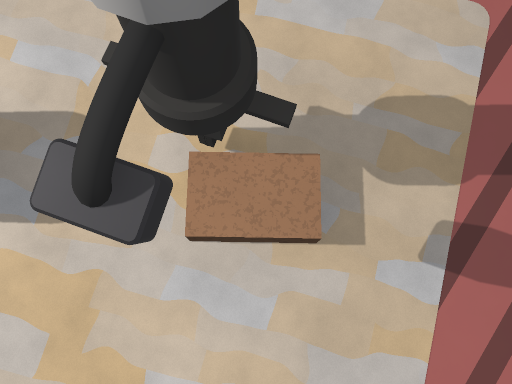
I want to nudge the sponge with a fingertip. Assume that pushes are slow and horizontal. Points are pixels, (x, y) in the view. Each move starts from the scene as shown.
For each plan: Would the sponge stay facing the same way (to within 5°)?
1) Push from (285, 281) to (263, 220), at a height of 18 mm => Yes.
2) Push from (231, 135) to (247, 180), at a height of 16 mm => Yes.
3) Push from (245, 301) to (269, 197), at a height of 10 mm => No.
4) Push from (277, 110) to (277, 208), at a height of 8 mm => No.
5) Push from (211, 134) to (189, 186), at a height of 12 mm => No.
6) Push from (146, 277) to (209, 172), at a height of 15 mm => No.
